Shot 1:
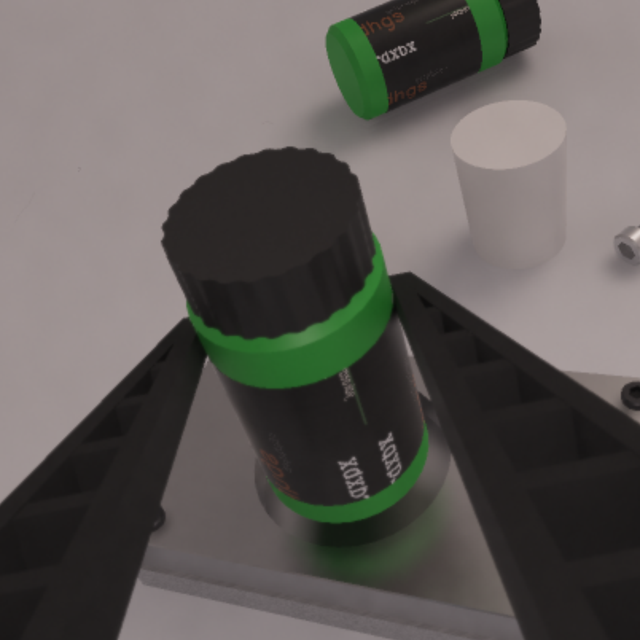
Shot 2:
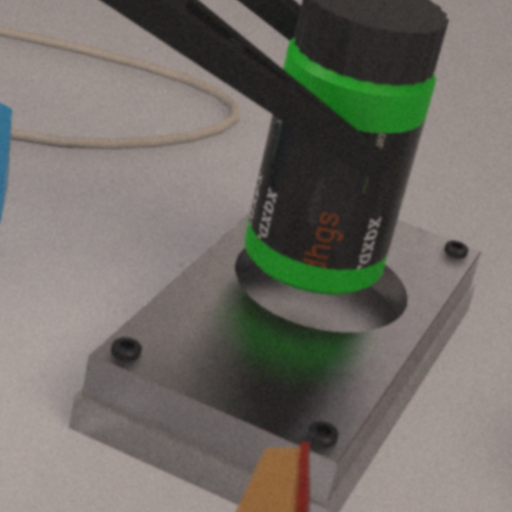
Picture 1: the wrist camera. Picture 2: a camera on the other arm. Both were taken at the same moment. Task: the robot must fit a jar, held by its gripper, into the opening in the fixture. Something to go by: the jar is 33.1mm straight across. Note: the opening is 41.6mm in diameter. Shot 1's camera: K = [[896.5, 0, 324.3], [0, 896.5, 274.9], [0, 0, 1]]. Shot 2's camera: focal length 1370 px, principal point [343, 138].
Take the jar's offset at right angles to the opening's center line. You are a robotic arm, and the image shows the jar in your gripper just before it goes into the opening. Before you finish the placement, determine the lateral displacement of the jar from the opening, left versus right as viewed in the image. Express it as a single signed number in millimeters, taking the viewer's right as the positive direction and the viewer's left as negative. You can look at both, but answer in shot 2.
-3 mm

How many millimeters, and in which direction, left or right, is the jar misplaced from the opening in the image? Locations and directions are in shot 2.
3 mm, left

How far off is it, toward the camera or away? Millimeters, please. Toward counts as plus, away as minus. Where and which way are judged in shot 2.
+1 mm

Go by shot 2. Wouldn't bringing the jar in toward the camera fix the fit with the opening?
No

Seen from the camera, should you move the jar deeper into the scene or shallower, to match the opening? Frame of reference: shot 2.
Deeper
